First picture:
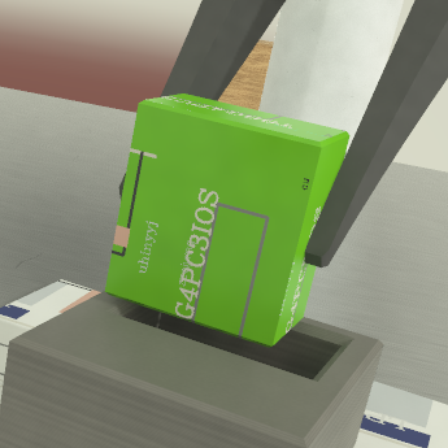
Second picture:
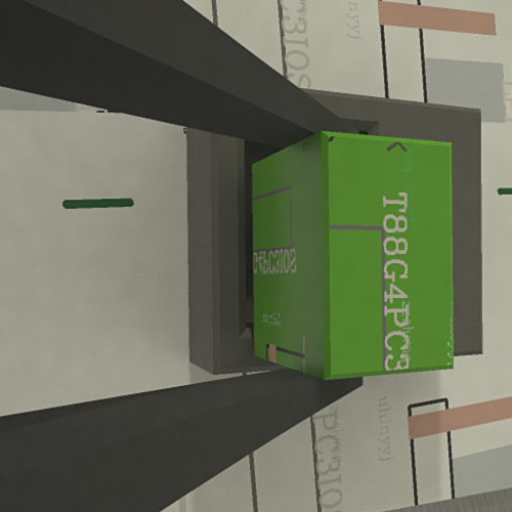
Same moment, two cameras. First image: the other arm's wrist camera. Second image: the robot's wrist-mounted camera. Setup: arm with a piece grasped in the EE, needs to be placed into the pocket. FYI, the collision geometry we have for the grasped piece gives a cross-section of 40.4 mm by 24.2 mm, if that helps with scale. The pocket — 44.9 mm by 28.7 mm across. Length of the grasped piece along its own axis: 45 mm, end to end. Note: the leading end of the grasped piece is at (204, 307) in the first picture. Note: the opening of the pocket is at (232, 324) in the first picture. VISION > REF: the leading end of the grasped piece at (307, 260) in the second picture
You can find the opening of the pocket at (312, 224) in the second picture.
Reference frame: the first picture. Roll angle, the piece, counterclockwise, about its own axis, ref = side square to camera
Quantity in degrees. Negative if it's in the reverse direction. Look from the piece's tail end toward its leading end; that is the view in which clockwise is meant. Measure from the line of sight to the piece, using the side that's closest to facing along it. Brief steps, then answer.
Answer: Across its leading end, its midline runs from (129, 283) to (283, 333)
Square to the camera, that would run from (122, 290) to (287, 325)
So it's rolled about 17° clockwise
=> -17
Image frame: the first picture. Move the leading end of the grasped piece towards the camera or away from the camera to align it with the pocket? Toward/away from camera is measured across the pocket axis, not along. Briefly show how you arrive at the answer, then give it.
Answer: The first picture: leading end at (204, 307), pocket at (232, 324)
The second picture: leading end at (307, 260), pocket at (312, 224)
Let g be the gap along the axis, d the offset away from the first picture's camera, and s the offset to the right in the first picture
s ≈ -7.1 mm
In the first picture it looks 2.4 mm out along the axis: 0.94 g + 0.34 d + 0.01 s = 2.4
In the second picture it looks -2.4 mm out along the axis: 0.33 g - 0.94 d - 0.11 s = -2.4
Solving: g = 1.2 mm, d = 3.8 mm
=> towards
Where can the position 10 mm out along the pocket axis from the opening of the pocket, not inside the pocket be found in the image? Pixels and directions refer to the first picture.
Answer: (241, 283)
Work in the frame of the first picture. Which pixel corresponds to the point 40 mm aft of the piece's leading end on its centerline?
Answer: (241, 138)
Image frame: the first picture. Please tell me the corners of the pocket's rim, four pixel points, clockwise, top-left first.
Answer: (117, 311), (167, 282), (344, 337), (311, 375)
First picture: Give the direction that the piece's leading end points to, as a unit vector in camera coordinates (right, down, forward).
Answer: [-0.16, 0.92, 0.35]
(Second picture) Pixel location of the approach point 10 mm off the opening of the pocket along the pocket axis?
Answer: (327, 222)
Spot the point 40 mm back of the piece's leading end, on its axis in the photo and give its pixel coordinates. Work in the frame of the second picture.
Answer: (380, 256)
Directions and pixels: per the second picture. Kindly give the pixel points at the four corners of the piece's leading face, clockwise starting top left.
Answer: (255, 169), (354, 175), (356, 344), (257, 350)
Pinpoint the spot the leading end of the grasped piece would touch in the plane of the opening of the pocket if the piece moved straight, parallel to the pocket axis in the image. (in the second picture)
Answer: (305, 260)
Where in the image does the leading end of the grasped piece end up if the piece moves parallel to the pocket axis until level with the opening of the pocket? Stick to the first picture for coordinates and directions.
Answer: (203, 312)
